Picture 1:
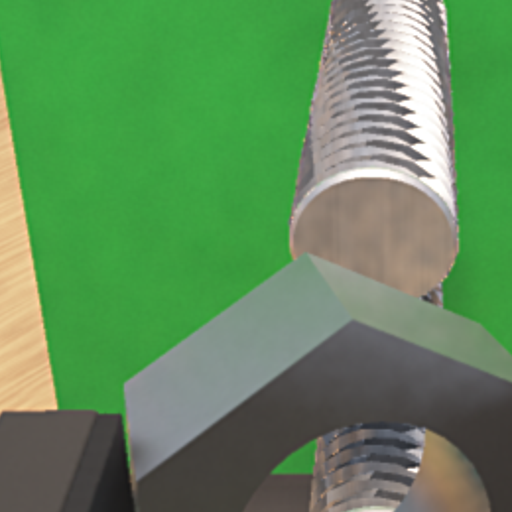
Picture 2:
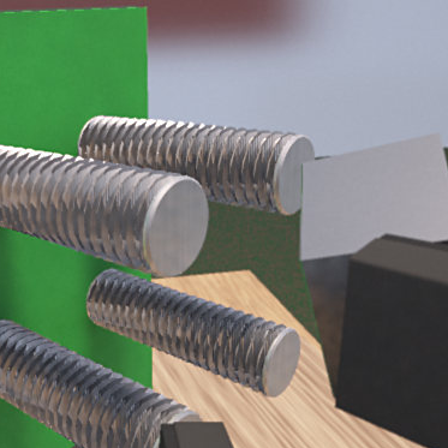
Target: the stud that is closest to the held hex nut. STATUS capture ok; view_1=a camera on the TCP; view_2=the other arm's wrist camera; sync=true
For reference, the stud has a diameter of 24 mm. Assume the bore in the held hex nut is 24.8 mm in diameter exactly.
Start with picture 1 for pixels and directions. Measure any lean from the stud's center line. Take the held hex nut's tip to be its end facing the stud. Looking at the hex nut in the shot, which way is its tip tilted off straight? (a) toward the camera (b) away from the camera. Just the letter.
b

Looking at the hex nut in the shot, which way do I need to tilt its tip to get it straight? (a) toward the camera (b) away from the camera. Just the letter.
a

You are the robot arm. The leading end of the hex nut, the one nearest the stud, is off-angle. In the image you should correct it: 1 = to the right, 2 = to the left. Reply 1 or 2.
1

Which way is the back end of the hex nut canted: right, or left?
It's canted right.

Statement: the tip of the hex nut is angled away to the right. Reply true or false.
false

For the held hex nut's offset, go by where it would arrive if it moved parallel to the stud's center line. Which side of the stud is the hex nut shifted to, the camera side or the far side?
The far side, 2 mm.

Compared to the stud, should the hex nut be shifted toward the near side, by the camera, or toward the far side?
Toward the near side, 2 mm.

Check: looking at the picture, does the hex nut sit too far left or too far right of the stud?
Too far left

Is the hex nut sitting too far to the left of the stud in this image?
Yes
